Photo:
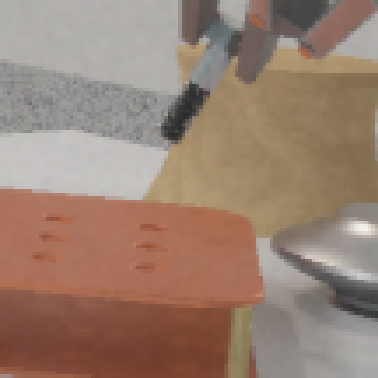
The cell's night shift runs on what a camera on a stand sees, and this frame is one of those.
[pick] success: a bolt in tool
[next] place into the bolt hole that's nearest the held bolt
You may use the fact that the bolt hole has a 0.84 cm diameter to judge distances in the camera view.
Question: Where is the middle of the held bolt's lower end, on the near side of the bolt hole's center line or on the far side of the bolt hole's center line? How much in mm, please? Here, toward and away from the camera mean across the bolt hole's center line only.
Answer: Can't tell exactly from this view: probably between 0 mm and 22 mm to the far side. I'd look again from closer, or from another side.
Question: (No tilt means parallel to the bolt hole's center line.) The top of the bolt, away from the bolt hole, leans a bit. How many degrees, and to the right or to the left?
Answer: 26° to the right
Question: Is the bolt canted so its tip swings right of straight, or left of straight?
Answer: Left
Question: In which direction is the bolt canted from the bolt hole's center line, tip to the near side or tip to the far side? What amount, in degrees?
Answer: Can't tell exactly from this view: probably between 18° to the near side and 10° to the far side. A closer look or another angle would help.
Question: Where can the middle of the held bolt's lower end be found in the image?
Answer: (167, 137)
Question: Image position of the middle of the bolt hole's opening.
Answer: (152, 227)
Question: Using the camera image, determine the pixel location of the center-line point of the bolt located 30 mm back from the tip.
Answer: (224, 44)
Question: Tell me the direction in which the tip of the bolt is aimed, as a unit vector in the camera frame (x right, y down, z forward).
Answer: [-0.49, 0.85, 0.21]
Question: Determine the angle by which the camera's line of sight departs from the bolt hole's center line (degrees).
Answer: 80°
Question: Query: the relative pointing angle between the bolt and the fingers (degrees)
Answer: 55°
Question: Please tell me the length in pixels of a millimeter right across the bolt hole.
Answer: 3.7
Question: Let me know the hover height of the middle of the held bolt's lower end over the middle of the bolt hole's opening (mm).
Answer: 24 mm
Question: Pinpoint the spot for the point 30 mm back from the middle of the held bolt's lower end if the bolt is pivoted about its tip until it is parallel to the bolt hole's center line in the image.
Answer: (177, 27)
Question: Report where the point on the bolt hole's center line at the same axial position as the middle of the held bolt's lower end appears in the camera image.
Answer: (160, 139)
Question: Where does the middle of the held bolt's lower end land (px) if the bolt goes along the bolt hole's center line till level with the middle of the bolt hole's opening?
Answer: (160, 224)
